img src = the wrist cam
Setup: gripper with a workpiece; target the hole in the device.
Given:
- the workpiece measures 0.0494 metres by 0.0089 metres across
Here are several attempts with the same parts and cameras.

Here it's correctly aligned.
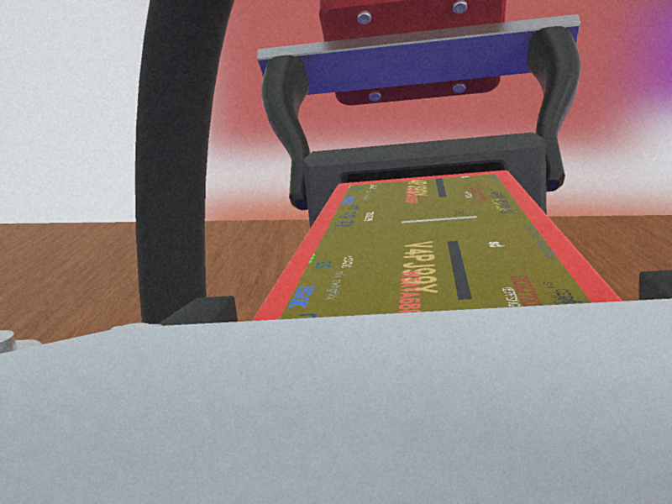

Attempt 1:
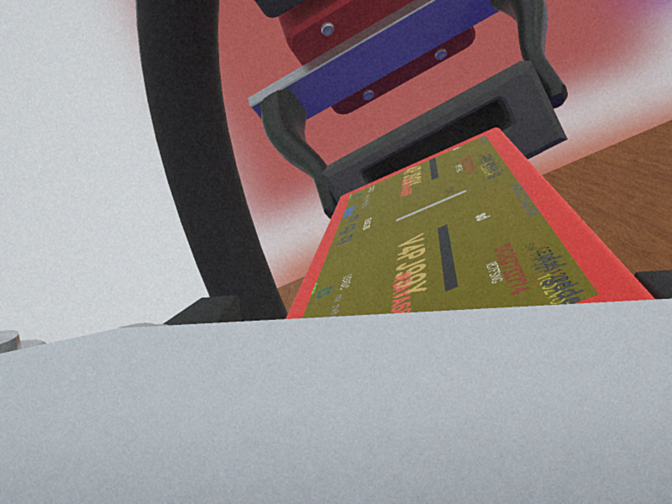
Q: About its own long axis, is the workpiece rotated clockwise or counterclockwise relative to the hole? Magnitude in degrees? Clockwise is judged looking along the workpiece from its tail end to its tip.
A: clockwise, 4°
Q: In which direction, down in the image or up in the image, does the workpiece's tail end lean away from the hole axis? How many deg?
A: down, 2°
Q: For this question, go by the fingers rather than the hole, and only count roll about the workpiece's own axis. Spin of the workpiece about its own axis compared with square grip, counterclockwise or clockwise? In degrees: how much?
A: counterclockwise, 20°
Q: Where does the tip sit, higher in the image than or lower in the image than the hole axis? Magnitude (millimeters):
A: lower, 4.9 mm

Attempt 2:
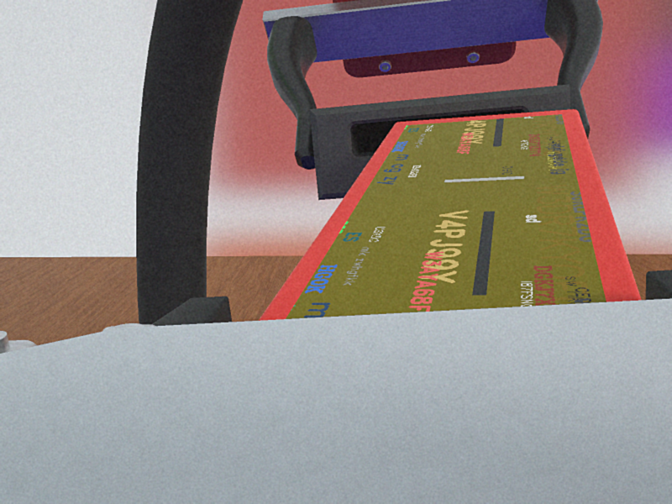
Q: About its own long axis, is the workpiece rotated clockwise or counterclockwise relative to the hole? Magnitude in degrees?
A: 0°
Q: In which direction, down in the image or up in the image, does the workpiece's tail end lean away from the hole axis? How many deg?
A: down, 12°
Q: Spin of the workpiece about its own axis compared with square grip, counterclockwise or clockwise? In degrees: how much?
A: counterclockwise, 1°
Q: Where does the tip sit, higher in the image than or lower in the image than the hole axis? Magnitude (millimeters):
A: higher, 0.8 mm

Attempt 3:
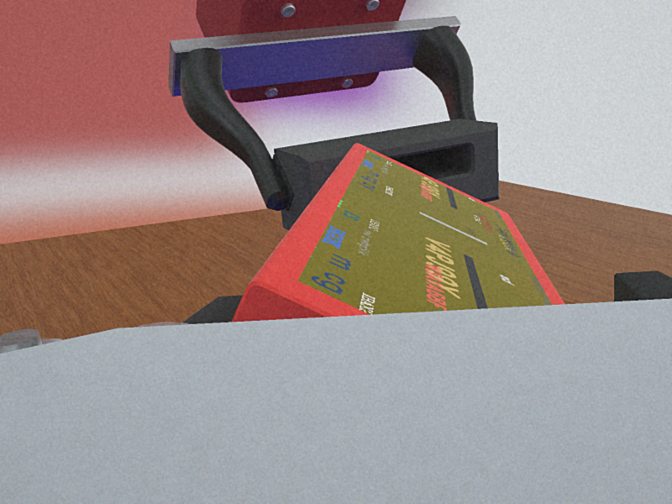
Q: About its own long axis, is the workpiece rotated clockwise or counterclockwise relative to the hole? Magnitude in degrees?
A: clockwise, 30°
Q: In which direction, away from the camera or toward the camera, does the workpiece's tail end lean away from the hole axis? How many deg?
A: toward, 31°
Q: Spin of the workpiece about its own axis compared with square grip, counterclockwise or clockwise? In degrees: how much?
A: clockwise, 30°
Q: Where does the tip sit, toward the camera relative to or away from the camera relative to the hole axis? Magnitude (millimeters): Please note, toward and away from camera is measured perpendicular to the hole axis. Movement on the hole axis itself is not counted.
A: toward, 7.4 mm

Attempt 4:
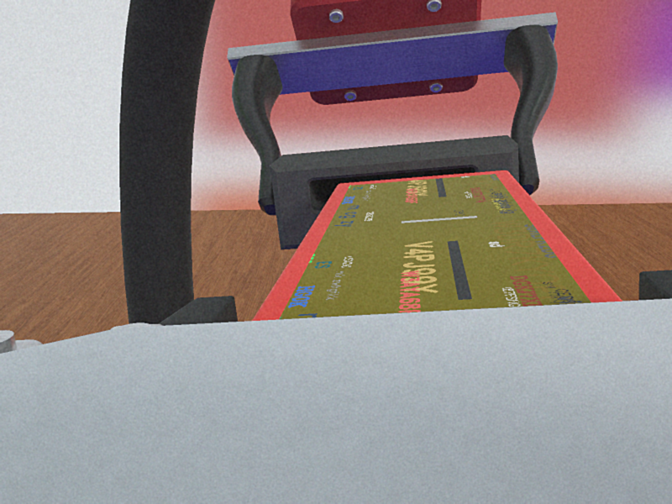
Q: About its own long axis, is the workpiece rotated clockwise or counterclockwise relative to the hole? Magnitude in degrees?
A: 0°
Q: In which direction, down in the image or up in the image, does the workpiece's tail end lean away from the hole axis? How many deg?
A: up, 1°
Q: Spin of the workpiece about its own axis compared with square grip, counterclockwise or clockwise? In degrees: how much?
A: 0°
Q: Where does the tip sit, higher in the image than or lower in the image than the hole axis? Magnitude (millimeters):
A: higher, 0.9 mm

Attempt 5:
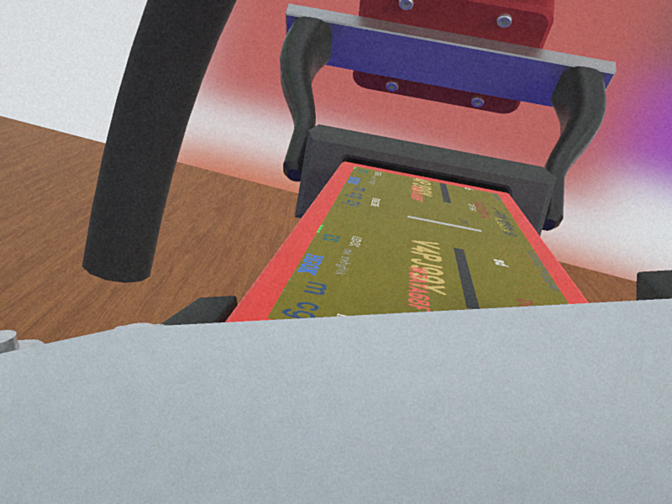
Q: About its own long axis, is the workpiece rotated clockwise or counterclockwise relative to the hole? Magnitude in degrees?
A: 0°
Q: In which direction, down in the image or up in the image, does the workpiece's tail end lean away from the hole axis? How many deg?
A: 0°
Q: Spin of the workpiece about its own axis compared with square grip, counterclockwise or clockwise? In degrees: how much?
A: clockwise, 16°
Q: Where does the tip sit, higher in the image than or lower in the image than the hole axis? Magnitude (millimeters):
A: lower, 0.1 mm

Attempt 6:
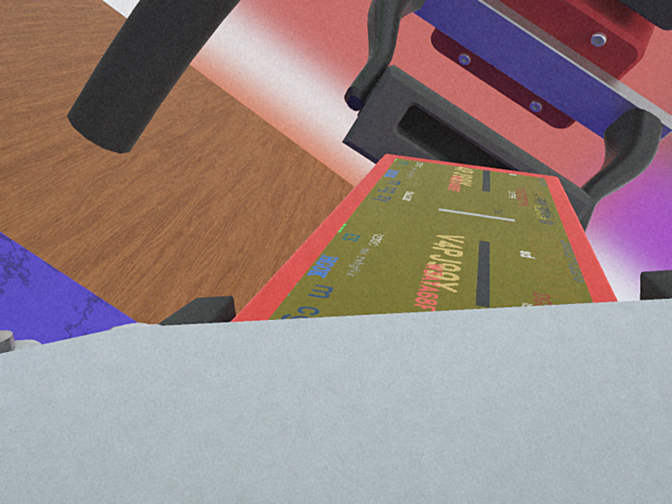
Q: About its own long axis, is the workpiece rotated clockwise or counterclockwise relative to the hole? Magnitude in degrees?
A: counterclockwise, 26°
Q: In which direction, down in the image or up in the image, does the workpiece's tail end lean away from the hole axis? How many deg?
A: down, 1°
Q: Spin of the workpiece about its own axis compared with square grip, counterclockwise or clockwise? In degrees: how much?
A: clockwise, 12°
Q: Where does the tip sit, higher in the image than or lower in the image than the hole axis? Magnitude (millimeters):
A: lower, 3.1 mm

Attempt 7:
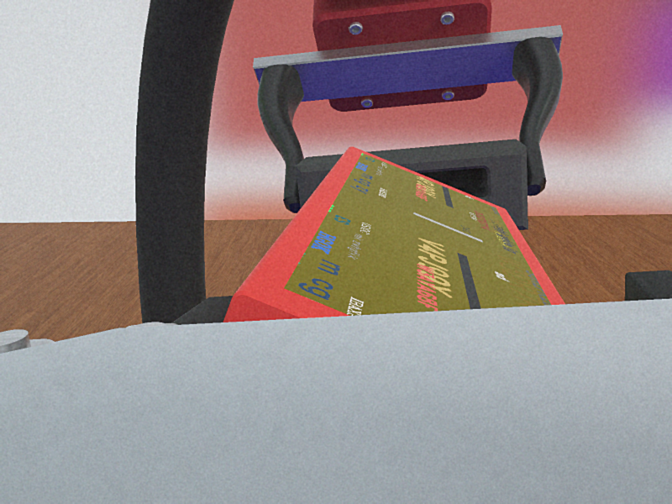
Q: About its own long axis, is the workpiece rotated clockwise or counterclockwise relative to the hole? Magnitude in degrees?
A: clockwise, 27°
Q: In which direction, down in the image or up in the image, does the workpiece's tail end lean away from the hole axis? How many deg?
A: 0°
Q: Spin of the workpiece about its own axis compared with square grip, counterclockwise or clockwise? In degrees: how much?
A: clockwise, 27°
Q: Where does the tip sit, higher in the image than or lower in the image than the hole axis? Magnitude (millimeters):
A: higher, 3.5 mm
